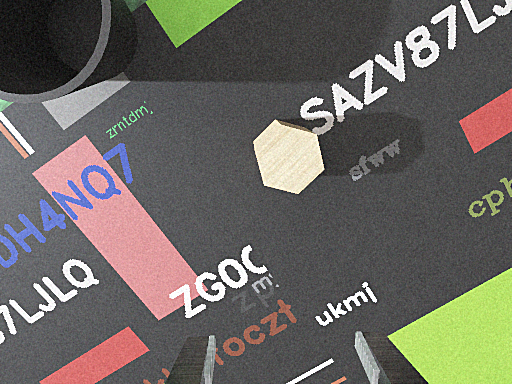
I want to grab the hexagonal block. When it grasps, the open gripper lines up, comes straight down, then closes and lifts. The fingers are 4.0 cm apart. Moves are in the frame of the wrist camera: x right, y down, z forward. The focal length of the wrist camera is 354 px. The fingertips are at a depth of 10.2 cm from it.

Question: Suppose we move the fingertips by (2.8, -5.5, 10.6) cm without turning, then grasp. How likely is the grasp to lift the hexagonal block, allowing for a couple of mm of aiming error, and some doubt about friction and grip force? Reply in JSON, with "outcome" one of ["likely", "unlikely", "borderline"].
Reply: {"outcome": "unlikely"}

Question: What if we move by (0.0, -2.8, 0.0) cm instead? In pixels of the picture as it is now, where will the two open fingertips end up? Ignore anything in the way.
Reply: (215, 244) and (354, 241)

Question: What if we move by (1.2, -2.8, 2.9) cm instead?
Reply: (256, 233) and (364, 230)

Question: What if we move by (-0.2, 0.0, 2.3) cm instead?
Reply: (218, 314) and (332, 311)

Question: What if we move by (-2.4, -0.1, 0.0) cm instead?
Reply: (132, 339) and (272, 335)
